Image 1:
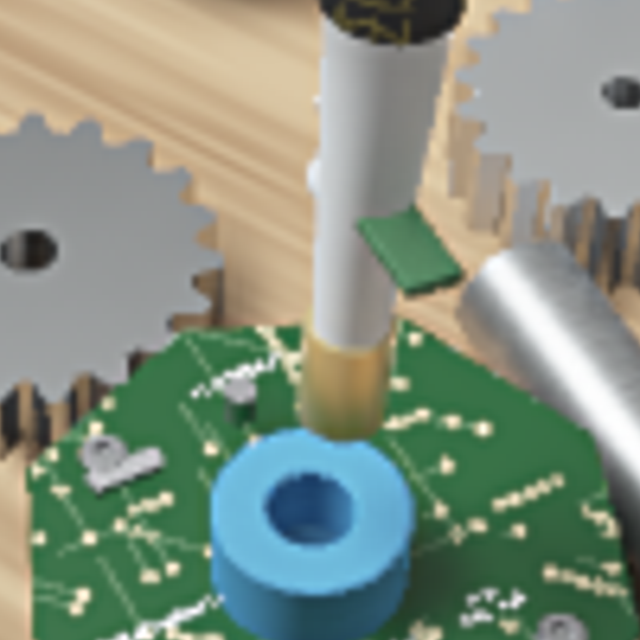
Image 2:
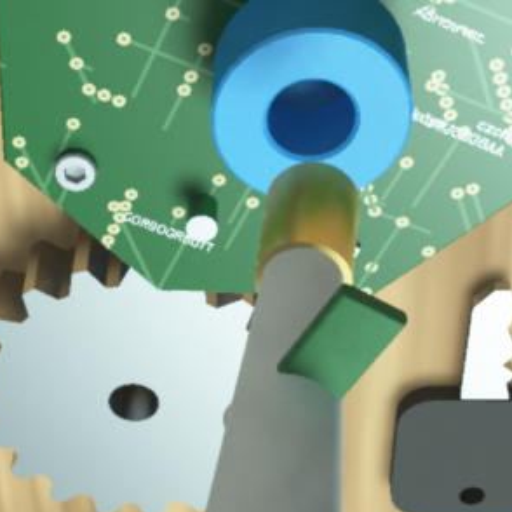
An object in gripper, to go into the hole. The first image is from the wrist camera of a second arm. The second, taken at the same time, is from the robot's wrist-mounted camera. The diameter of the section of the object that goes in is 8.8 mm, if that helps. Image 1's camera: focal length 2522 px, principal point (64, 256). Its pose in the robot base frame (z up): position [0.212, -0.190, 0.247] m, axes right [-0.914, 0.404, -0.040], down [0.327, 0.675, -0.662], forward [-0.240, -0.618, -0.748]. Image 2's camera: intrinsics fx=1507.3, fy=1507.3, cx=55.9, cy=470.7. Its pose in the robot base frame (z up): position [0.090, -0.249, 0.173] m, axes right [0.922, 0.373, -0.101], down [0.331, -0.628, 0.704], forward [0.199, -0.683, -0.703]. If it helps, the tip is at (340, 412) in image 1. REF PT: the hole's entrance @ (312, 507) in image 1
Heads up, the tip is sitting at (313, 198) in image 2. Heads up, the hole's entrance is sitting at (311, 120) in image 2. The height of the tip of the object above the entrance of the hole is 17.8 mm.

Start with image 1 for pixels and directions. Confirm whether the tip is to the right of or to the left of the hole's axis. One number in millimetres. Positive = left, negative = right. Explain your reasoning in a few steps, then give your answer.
Tip at (340, 412), hole at (312, 507)
Gap along the axis ≈ 17.8 mm
Pushed straight in, it lands at (332, 518)
Its miss has a component of 21.4 px right
Scale that way ≈ 9.66 px/mm
Offset = 21.4 / 9.66 = 2.2 mm
So: -2.2
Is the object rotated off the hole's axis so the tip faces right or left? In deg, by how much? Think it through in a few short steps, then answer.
Tip at (340, 412)
30 mm back along its center line: (367, 188)
If it were straight, that would be at (354, 206)
The difference has a component of 12.8 px right
At about 11.18 px/mm, that's 12.8 / 11.18 = 1.1 mm
Its rear end leans asin(1.1 / 30) = 2° that way, so its tip points left
So: 2° left
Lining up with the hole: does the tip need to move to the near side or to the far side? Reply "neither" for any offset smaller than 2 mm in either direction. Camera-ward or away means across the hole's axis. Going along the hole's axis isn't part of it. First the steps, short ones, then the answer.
Image 1: tip at (340, 412), hole at (312, 507)
Image 2: tip at (313, 198), hole at (311, 120)
Let g be the gap along the axis, d the offset away from image 1's camera, and s the offset to the right in image 1
s ≈ 2.2 mm
In image 1 it looks 9.5 mm out along the axis: 0.59 g + 0.81 d - 0.01 s = 9.5
In image 2 it looks 0.0 mm across the axis (right is positive): -0.87 d - 0.48 s = 0.0
Solving: g = 17.8 mm, d = -1.2 mm
So: neither
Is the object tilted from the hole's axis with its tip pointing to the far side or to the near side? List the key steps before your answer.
If it were straight, the object would be seen about 38° from end-on
It's seen about 43° from end-on
Its rear end leans 43 - 38 = 5° to the far side, so its tip points to the near side
So: near side
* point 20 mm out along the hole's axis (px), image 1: (318, 388)
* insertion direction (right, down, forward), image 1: [0.04, 0.66, 0.75]
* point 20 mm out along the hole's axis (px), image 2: (314, 232)
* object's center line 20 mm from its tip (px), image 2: (296, 332)
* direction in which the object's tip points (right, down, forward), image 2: [0.19, -0.71, 0.68]
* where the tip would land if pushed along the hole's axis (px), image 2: (309, 99)
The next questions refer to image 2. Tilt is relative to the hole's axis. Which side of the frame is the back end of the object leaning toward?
Left
